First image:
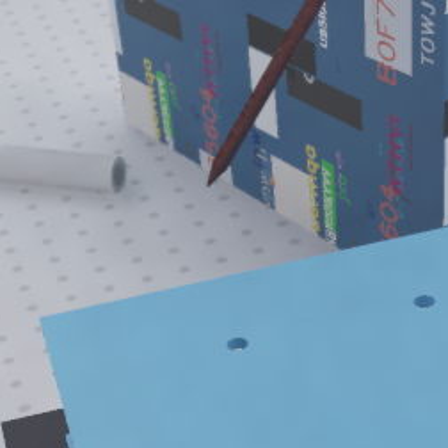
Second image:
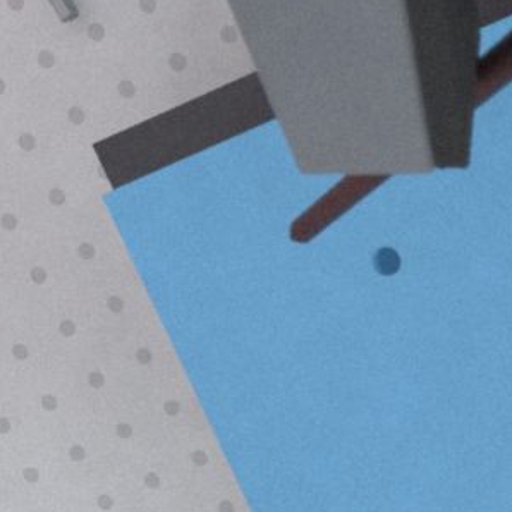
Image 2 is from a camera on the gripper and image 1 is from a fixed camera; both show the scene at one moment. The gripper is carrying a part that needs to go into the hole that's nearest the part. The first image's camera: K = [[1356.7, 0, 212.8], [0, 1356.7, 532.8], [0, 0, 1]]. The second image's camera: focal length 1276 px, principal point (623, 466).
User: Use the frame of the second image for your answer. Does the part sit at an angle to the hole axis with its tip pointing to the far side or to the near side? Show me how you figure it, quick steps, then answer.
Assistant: Tip at (291, 239)
30 mm back along its center line: (402, 147)
If it were straight, that would be at (148, 267)
The difference has a component of 247.3 px to the near side
At about 13.74 px/mm, that's 247.3 / 13.74 = 18.0 mm
Its rear end leans asin(18.0 / 30) = 37° that way, so its tip points to the far side
=> Far side

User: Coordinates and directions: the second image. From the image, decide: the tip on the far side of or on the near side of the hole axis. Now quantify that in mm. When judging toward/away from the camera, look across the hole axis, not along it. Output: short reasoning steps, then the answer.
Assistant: The second image: tip at (291, 239), hole at (386, 261)
The first image: tip at (207, 186), hole at (237, 344)
Let g be the gap along the axis, d the offset away from the second image's camera, and s the offset downward in the second image
s ≈ -4.4 mm
In the second image it looks 7.5 mm out along the axis: 0.27 g + 0.96 d + 0.06 s = 7.5
In the first image it looks 21.7 mm out along the axis: 0.82 g - 0.03 d - 0.57 s = 21.7
Solving: g = 23.5 mm, d = 1.5 mm
=> Far side, 1.5 mm
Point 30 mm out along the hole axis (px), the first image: (217, 156)
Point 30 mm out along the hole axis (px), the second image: (298, 289)
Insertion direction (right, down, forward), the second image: [0.08, -0.24, 0.97]
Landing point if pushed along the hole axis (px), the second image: (362, 224)
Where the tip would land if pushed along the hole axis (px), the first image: (223, 328)
